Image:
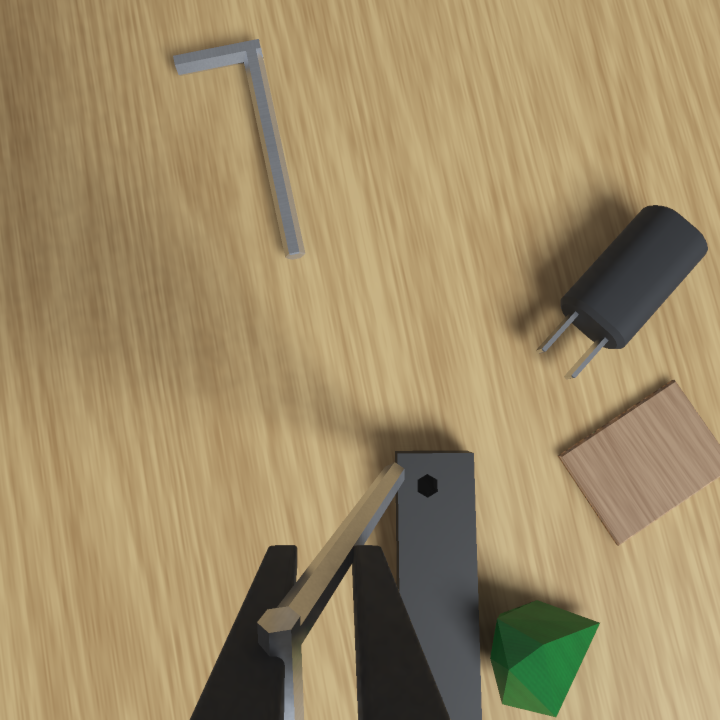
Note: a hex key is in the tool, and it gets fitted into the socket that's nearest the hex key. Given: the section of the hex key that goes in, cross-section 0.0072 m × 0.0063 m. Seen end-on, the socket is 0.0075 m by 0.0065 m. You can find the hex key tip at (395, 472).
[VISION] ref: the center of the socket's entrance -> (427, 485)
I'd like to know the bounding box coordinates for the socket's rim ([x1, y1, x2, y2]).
[417, 474, 437, 497]

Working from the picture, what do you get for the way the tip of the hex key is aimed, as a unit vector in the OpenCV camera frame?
[0.31, -0.13, 0.94]

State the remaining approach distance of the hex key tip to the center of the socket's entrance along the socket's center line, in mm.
Unclear when looking along the axis: probably 0 to 7 mm. A look from the side would help.

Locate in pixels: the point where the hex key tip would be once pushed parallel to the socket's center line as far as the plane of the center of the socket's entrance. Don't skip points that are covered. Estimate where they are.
(394, 471)

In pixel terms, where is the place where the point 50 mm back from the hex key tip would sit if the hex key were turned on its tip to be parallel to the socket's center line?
(412, 500)

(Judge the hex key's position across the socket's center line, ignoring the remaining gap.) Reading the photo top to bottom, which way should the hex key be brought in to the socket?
Toward the bottom

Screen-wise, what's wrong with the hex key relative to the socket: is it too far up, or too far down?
It's too far up on the screen.

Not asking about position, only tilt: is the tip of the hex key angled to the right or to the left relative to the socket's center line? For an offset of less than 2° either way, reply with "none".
right

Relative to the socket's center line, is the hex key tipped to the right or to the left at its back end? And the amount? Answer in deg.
left, 18°

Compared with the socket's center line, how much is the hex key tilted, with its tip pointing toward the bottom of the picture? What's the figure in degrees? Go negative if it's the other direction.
-14

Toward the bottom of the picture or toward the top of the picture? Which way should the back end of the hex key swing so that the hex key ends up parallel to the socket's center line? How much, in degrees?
up, 14°

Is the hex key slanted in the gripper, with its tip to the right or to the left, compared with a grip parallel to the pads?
right

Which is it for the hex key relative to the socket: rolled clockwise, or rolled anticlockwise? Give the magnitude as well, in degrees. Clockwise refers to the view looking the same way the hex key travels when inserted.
clockwise, 1°
